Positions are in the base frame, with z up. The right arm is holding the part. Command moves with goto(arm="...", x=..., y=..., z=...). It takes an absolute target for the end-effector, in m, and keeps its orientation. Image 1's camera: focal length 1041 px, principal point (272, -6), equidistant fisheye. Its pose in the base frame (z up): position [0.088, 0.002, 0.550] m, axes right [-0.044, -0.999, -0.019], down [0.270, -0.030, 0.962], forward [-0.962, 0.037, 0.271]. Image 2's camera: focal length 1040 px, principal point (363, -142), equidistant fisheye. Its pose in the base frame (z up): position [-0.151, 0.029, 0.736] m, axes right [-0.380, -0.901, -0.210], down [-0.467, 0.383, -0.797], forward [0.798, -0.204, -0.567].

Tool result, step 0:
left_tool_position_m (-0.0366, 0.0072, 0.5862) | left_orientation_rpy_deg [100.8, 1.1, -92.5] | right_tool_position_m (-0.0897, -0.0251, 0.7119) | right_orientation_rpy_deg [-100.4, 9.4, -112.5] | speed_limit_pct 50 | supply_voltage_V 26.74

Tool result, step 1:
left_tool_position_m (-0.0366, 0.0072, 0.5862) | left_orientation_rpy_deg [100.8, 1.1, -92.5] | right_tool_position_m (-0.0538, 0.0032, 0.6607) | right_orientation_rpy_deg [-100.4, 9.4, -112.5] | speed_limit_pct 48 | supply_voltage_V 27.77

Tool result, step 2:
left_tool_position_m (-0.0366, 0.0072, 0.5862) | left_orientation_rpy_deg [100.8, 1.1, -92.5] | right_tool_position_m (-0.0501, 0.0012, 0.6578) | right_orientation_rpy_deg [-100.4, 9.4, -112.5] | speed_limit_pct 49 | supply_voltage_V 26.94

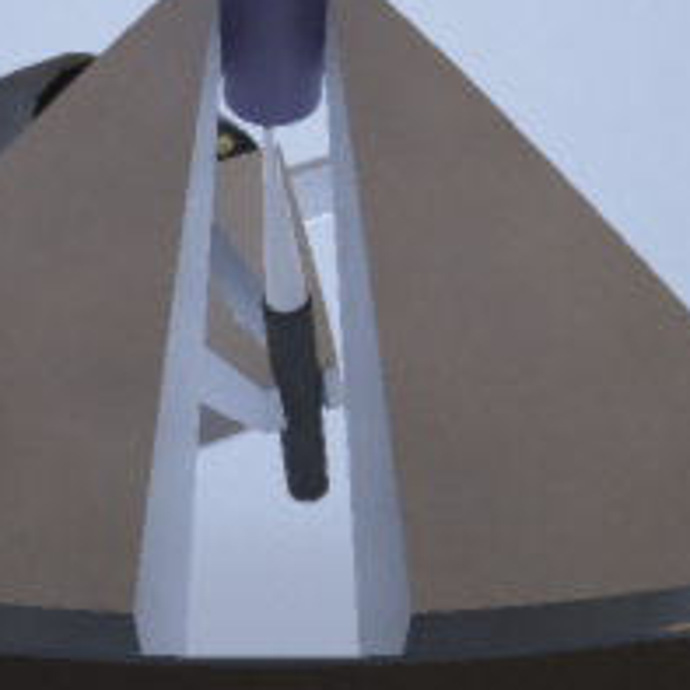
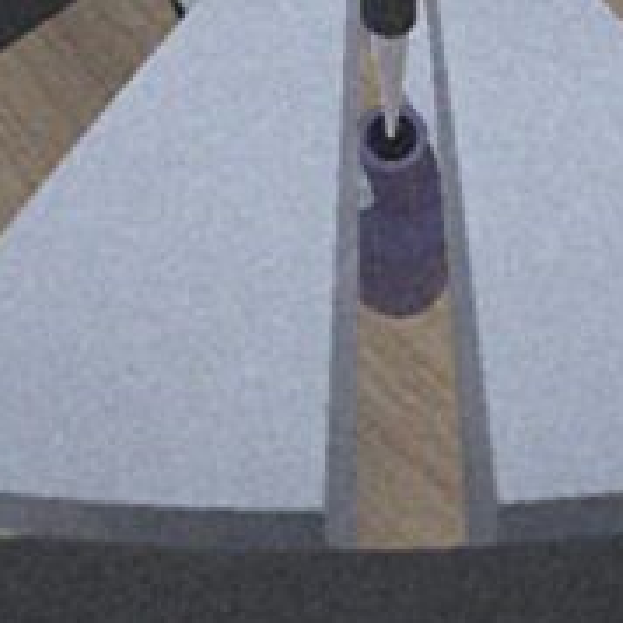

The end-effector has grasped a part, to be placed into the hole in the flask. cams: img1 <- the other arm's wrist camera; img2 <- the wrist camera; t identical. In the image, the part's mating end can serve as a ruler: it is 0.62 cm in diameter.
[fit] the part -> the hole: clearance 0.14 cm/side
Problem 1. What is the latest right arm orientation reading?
[-100.4, 9.4, -112.5]

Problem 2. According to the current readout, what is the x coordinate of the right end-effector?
-0.0501
